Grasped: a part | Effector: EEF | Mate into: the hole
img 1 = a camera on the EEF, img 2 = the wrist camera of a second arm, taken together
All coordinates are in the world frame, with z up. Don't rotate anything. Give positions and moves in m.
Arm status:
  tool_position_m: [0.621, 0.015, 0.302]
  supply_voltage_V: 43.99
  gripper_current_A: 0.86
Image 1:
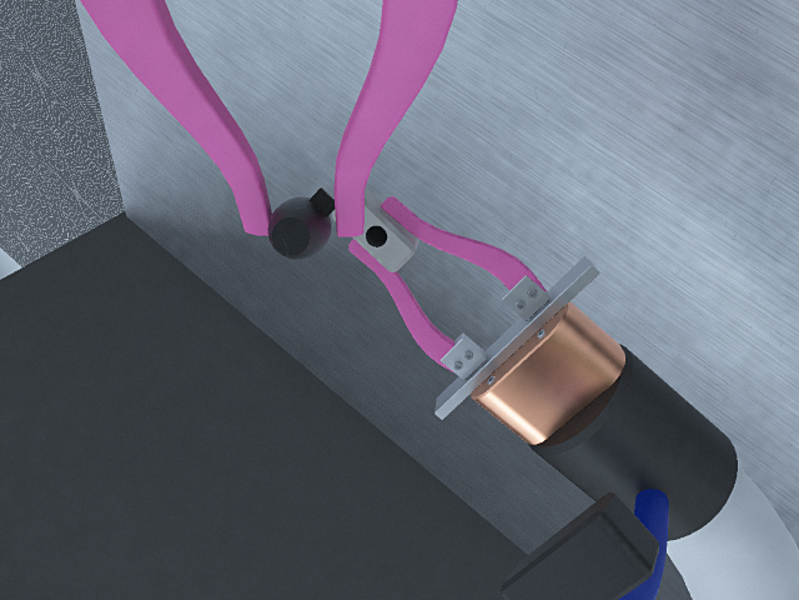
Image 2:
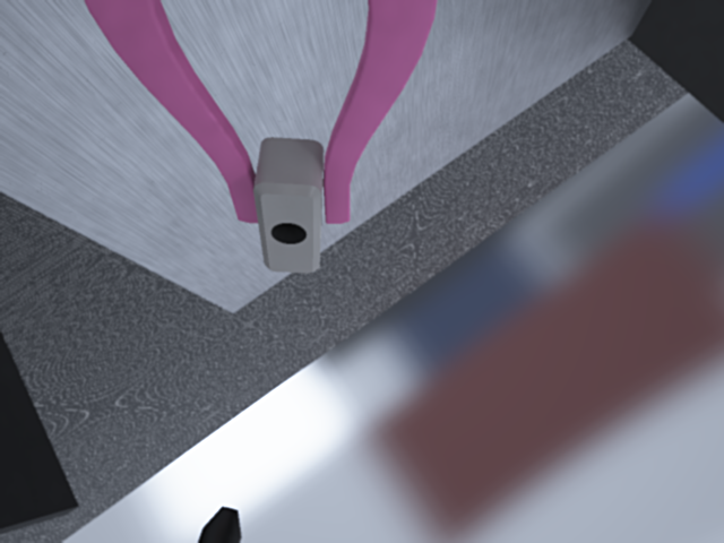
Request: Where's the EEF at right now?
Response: [0.621, 0.015, 0.302]
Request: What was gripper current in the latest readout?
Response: 0.86 A
